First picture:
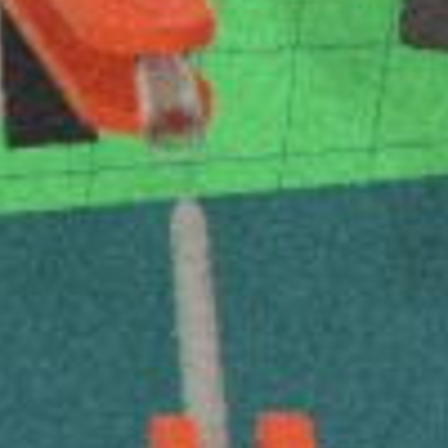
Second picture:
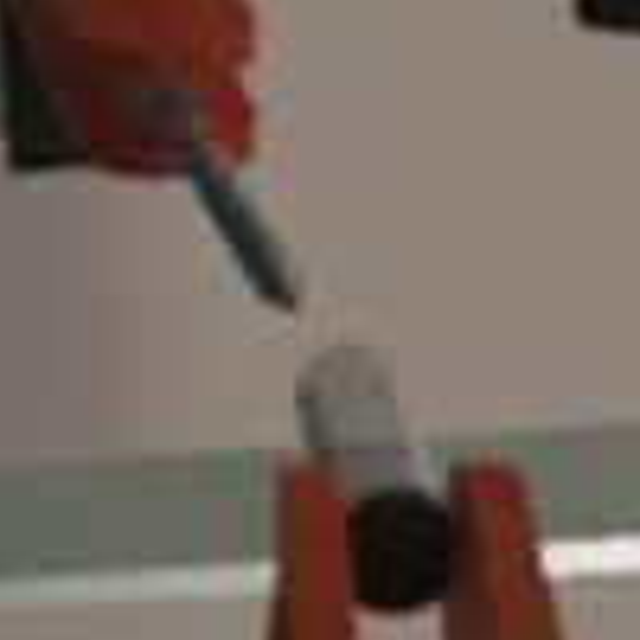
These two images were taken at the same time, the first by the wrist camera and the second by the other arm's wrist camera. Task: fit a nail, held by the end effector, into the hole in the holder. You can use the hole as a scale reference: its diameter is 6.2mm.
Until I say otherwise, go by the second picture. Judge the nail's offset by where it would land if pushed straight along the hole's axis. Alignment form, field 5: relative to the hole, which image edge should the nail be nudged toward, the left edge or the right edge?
Right edge
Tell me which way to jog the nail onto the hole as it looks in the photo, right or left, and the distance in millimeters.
Right, 2 millimeters
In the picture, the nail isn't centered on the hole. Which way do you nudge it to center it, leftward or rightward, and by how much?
Rightward, 2 mm
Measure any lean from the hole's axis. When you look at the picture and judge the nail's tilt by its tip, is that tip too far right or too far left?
The tip is too far right.
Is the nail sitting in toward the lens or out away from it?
in
